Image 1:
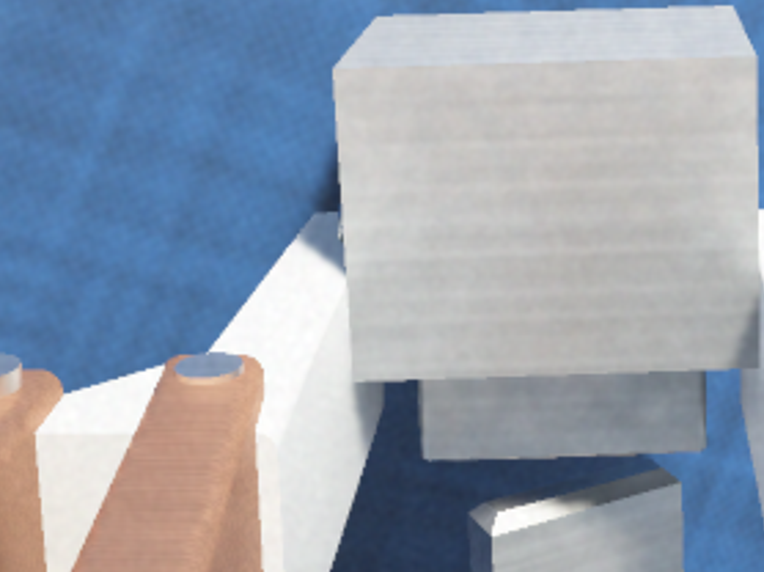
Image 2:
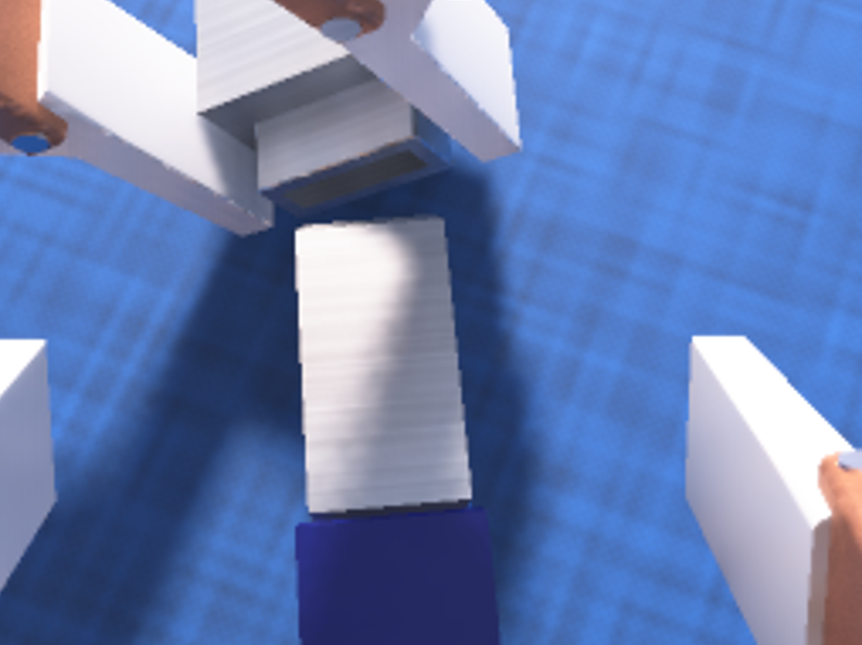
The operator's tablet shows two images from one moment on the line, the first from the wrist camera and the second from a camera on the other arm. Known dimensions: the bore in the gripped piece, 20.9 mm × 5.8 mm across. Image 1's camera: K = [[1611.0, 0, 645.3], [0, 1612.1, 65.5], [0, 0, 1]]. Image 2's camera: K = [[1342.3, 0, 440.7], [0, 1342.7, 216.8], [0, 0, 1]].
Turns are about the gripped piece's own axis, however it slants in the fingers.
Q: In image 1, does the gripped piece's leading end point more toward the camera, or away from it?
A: Away
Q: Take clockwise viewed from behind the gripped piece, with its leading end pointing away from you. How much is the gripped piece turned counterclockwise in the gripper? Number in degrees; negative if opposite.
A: 0
